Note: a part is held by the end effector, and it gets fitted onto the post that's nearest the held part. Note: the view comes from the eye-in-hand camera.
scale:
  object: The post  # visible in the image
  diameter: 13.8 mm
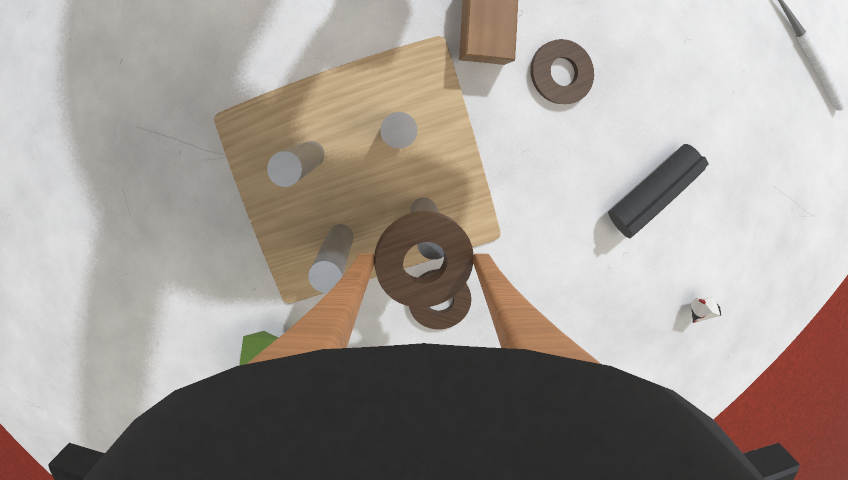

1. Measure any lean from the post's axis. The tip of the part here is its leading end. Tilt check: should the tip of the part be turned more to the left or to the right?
right

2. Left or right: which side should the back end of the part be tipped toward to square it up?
Left

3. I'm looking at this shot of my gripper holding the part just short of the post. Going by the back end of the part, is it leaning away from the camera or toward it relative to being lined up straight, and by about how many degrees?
Away from the camera, 5°

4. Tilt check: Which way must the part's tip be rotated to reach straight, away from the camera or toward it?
The tip must be rotated 5° away from the camera.

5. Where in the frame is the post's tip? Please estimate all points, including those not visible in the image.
(434, 243)

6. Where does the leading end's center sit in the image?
(422, 257)

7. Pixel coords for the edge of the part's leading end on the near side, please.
(410, 212)

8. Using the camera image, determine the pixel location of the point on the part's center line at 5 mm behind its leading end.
(425, 263)

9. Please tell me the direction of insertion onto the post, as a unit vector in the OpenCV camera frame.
[-0.07, -0.28, 0.96]

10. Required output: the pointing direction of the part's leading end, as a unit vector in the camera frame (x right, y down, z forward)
[-0.19, -0.34, 0.92]

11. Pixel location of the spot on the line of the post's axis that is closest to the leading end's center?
(438, 255)

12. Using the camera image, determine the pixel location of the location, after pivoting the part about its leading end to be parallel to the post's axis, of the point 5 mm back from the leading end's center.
(423, 262)
